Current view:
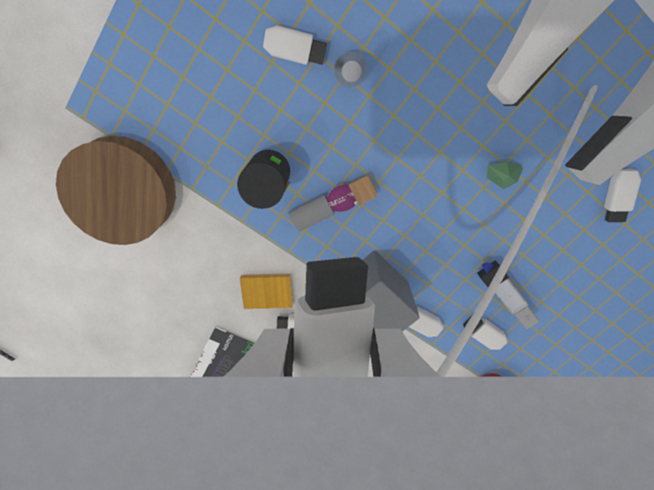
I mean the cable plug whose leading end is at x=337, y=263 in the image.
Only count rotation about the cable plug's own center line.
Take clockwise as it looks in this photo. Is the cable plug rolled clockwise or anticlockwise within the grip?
Anticlockwise
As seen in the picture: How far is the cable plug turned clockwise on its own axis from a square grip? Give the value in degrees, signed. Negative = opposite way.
-21
